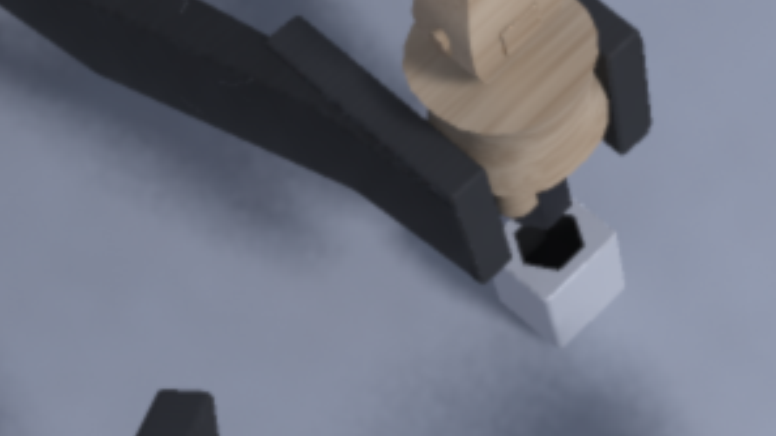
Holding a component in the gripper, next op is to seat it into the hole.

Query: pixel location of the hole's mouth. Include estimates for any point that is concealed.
(549, 239)
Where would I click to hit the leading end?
(539, 204)
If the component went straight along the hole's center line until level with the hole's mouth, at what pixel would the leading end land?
(547, 233)
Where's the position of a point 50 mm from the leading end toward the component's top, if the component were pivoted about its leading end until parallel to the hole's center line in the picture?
(489, 9)
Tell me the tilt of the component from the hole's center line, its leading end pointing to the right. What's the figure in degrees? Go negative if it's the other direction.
0
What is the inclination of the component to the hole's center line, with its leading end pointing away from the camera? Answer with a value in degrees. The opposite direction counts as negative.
0
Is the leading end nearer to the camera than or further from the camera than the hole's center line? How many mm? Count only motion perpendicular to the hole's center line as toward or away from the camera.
further, 1.2 mm
